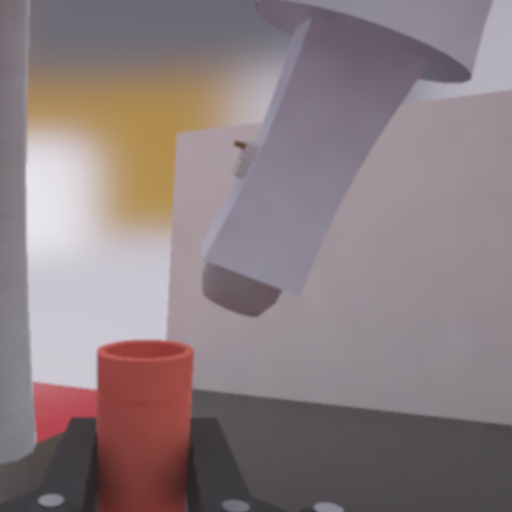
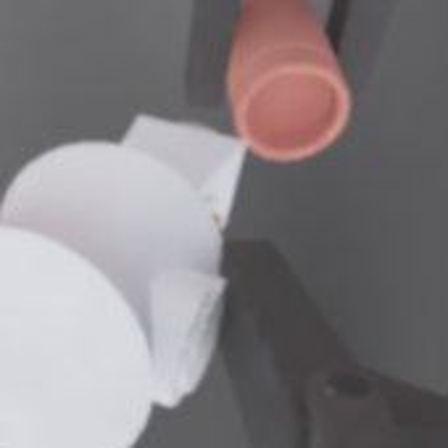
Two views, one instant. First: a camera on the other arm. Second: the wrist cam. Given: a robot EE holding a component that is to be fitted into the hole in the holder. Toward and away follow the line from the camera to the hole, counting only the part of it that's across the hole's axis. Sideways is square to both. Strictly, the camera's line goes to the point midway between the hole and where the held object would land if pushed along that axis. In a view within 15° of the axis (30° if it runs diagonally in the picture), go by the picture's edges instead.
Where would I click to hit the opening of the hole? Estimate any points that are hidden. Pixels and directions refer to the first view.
[144, 348]

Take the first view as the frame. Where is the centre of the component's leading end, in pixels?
[230, 303]

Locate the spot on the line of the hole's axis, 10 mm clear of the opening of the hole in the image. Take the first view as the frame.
[145, 303]

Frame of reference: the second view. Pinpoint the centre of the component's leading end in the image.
[193, 157]

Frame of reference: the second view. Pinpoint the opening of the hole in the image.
[291, 113]

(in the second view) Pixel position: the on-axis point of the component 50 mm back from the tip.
[106, 255]

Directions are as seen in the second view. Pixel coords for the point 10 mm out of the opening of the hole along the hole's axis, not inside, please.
[298, 136]

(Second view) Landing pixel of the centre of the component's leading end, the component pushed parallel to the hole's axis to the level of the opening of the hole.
[191, 137]

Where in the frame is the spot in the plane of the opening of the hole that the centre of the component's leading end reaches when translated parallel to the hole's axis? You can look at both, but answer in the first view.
[227, 341]

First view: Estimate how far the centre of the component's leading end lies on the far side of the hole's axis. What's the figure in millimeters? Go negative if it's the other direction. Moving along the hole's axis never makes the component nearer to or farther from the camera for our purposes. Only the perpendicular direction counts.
8.3

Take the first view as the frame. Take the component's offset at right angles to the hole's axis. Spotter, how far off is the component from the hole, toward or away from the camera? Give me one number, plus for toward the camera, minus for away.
-8.3 mm

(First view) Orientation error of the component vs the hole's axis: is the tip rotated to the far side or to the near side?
far side

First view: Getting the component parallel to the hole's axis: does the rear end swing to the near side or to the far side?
far side

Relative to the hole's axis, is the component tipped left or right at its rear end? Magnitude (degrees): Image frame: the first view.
right, 22 deg

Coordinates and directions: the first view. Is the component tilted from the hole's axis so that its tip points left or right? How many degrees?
left, 22 deg

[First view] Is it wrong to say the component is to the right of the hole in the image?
No
